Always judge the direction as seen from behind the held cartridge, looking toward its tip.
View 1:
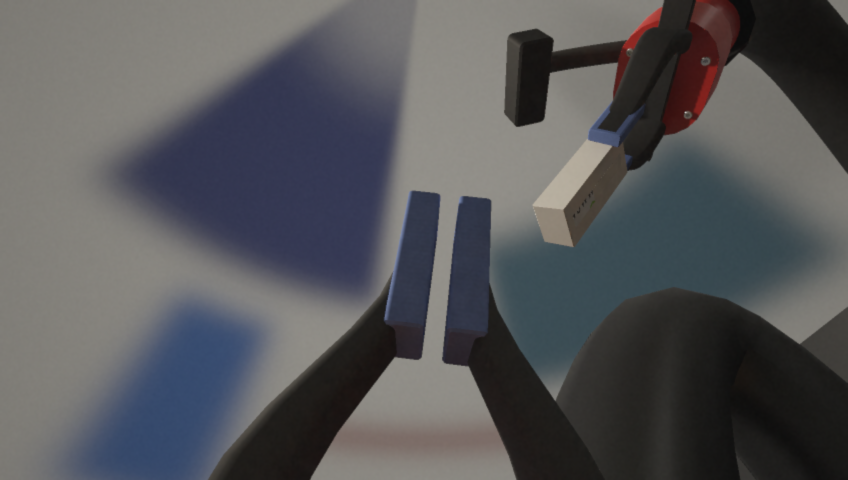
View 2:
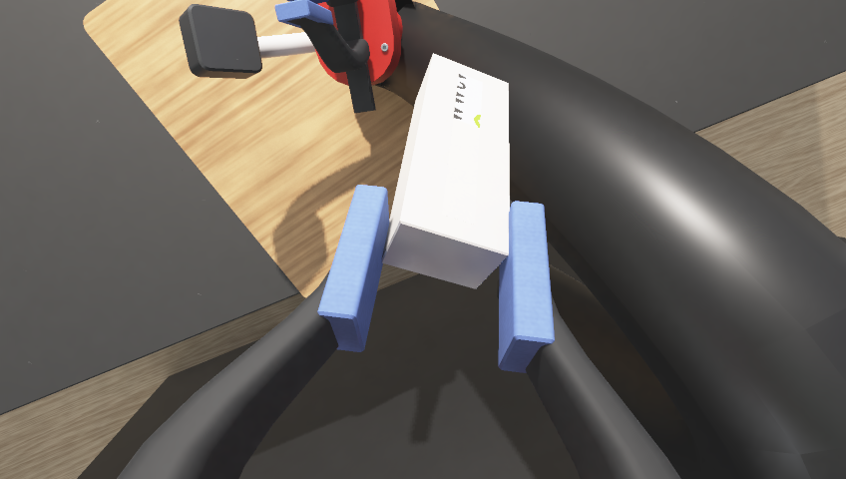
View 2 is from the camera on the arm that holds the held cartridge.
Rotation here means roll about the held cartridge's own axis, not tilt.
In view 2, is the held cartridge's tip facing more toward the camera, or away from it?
away
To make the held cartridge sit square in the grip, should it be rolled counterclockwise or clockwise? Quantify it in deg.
counterclockwise, 17 degrees
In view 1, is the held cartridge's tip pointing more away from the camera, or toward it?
toward
